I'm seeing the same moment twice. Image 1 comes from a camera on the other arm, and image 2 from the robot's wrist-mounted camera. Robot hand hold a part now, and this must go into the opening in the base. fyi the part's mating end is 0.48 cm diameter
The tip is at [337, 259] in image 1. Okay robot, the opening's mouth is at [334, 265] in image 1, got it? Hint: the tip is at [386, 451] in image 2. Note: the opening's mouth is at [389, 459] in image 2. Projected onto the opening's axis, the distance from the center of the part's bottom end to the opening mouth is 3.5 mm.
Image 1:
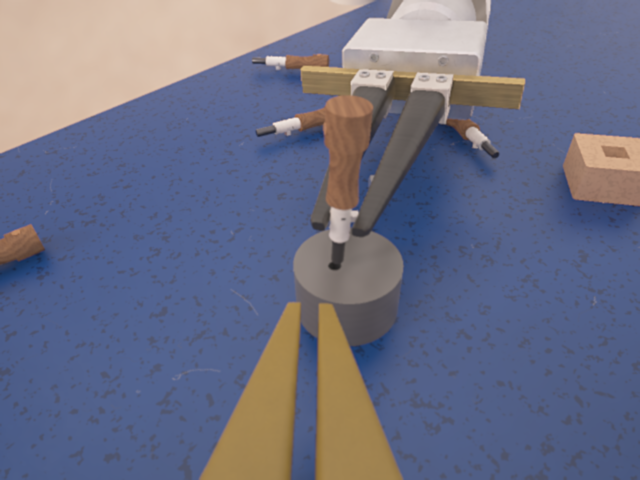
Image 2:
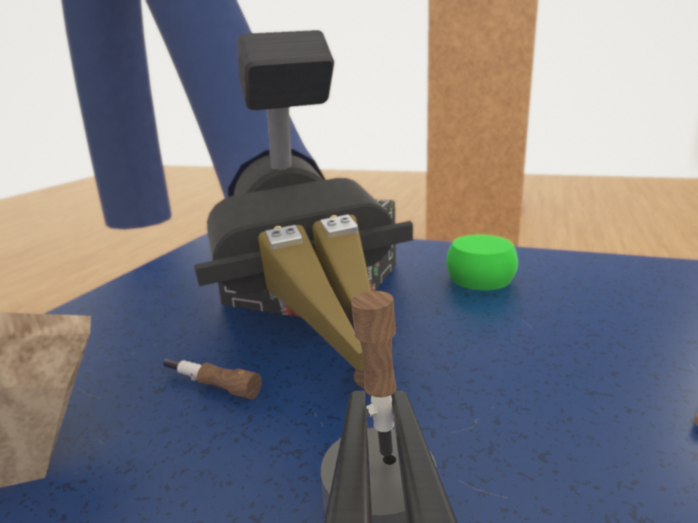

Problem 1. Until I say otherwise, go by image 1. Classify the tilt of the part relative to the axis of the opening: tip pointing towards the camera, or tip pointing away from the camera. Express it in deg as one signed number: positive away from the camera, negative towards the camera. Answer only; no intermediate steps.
+0.9
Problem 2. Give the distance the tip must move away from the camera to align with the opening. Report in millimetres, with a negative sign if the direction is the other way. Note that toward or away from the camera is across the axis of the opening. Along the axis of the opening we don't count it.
+0.4
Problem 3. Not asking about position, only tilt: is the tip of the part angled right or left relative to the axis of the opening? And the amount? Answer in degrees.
3.0 deg left
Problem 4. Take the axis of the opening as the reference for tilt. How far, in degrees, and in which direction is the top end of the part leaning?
3.0° to the right
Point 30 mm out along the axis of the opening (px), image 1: [334, 201]
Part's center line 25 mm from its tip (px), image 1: [341, 206]
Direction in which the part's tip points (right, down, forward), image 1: [-0.03, 0.74, 0.67]
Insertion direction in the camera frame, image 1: [0.02, 0.75, 0.66]
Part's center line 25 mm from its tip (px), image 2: [381, 394]
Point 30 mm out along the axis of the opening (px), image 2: [388, 390]
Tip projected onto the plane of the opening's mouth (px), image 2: [386, 459]
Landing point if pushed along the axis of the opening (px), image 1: [337, 266]
